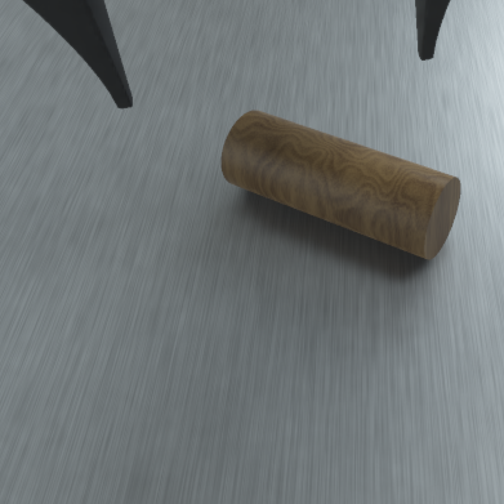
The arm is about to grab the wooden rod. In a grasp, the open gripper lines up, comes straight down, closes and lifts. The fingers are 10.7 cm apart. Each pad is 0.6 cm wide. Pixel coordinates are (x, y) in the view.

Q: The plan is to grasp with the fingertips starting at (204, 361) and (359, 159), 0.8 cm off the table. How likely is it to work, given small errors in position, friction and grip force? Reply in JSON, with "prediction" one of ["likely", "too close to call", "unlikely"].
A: {"prediction": "likely"}
